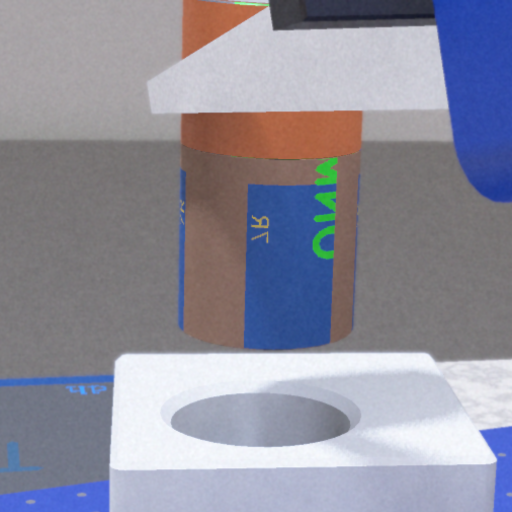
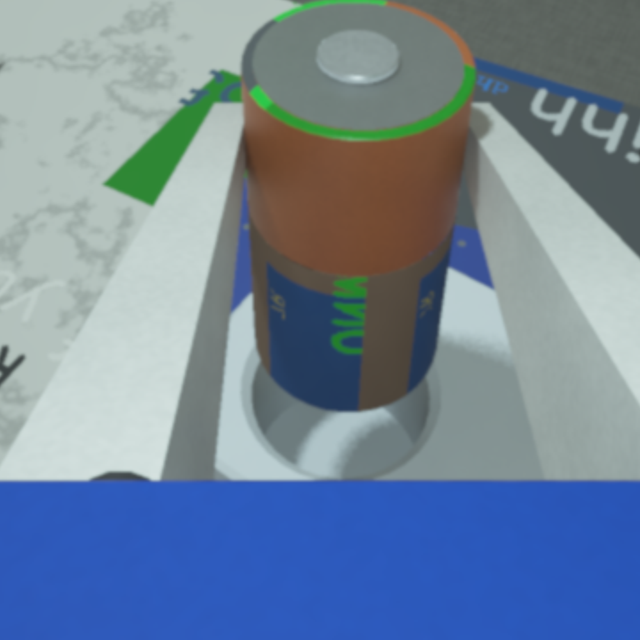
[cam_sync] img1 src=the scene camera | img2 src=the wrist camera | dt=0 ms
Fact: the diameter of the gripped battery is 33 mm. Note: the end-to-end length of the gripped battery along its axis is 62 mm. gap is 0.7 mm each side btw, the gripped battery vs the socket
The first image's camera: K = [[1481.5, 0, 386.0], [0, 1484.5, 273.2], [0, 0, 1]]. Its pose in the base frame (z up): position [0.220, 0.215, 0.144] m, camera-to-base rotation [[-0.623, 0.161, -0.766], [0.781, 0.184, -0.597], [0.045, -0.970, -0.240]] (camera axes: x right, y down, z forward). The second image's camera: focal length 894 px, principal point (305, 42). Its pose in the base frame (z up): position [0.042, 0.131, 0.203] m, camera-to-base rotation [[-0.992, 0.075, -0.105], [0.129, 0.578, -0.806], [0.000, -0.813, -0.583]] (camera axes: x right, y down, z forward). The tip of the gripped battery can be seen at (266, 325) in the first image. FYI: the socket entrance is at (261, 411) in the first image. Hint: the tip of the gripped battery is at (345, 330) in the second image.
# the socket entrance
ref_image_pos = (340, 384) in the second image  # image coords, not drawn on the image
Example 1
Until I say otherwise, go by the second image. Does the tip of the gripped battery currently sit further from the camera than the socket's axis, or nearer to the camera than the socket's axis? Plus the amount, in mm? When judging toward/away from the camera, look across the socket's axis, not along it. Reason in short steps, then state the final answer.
The second image: tip at (345, 330), socket at (340, 384)
The first image: tip at (266, 325), socket at (261, 411)
Let g be the gap along the axis, d the offset away from the second image's camera, and s the offset to the right in the second image
s ≈ 0.5 mm
In the second image it looks 9.3 mm out along the axis: 0.55 g + 0.83 d = 9.3
In the first image it looks 16.1 mm out along the axis: 0.94 g + 0.27 d + 0.19 s = 16.1
Solving: g = 17.1 mm, d = -0.1 mm
Answer: 0.1 mm nearer
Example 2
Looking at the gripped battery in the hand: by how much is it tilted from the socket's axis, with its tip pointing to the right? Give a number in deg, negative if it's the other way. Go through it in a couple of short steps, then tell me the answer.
Tip at (345, 330)
50 mm back along its center line: (355, 119)
If it were straight, that would be at (354, 118)
The difference has a component of 0.9 px to the right
At about 6.77 px/mm, that's 0.9 / 6.77 = 0.1 mm
Its rear end leans asin(0.1 / 50) = 0° that way
Answer: 0
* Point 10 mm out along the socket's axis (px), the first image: (262, 361)
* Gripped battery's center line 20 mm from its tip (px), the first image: (269, 222)
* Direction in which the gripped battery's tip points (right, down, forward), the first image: [-0.05, 0.97, 0.24]
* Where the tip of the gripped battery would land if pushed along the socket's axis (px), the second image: (343, 385)
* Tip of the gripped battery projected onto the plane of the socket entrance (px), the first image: (263, 411)
